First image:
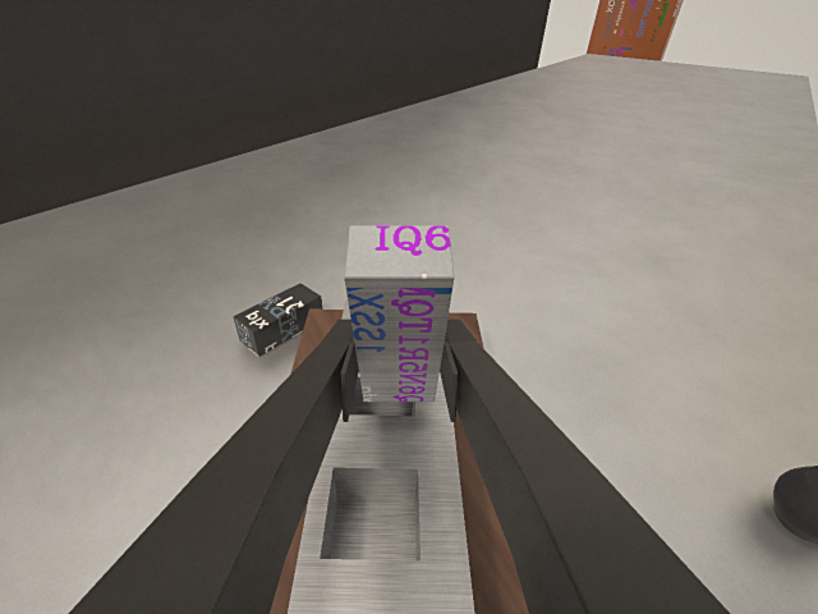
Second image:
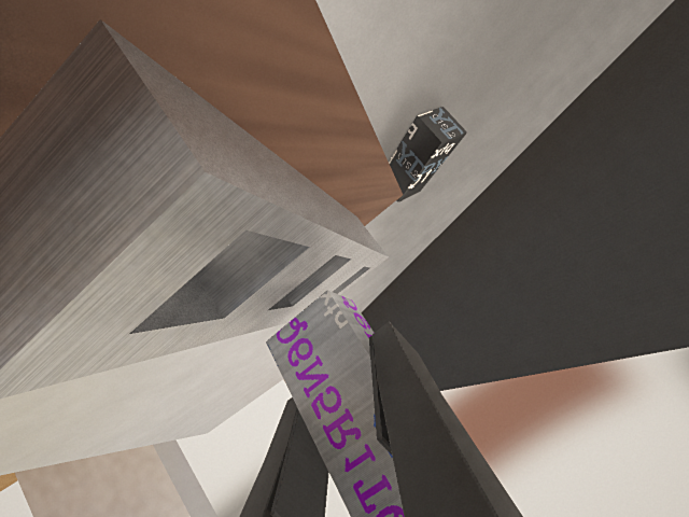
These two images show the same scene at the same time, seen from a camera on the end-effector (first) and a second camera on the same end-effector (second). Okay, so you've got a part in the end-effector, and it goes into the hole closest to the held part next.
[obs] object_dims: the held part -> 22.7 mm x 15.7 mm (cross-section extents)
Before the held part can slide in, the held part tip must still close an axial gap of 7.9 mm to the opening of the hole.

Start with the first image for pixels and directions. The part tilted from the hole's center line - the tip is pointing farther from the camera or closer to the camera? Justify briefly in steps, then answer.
If it were straight, the part would be seen about 43° from end-on
It's seen about 27° from end-on
Its tail end leans 43 - 27 = 16° closer to the camera, so its tip points farther from the camera
=> Farther
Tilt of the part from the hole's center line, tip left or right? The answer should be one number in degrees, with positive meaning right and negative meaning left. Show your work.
Tip at (399, 380)
50 mm back along its center line: (399, 281)
If it were straight, that would be at (404, 247)
The difference has a component of 5.2 px left
At about 4.03 px/mm, that's 5.2 / 4.03 = 1.3 mm
Its tail end leans asin(1.3 / 50) = 1° that way, so its tip points right
=> 1
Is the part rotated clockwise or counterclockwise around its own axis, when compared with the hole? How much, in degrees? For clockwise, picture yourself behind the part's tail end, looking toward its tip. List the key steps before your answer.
Across its tip, its midline runs from (365, 380) to (433, 380)
Matched to the hole, that would run from (365, 379) to (433, 380)
So it's rolled about 1° counterclockwise
=> 1° counterclockwise
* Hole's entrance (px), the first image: (379, 395)
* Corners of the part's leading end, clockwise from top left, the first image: (366, 359), (432, 359), (434, 402), (363, 402)
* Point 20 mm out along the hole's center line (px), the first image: (379, 352)
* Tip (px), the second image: (310, 319)
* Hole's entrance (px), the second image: (311, 283)
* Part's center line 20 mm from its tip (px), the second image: (346, 381)
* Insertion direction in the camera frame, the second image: [-0.58, -0.79, 0.21]
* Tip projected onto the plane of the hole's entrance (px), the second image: (294, 296)
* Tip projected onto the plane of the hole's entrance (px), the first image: (398, 395)
